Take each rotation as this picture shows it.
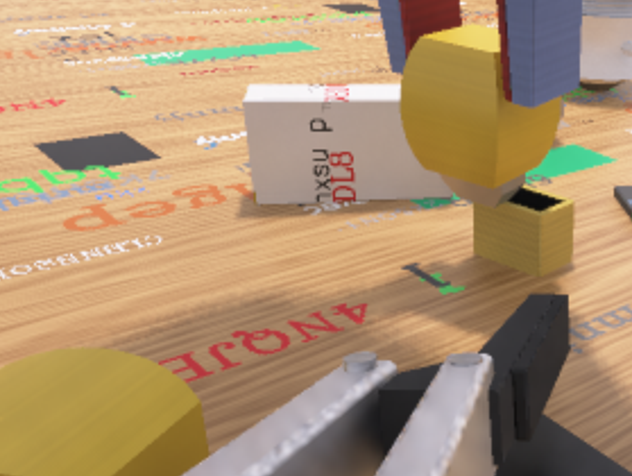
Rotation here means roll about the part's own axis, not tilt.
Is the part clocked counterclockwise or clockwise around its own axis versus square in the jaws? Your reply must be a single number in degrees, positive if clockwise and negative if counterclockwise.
-6

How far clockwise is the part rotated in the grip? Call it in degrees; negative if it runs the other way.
-6
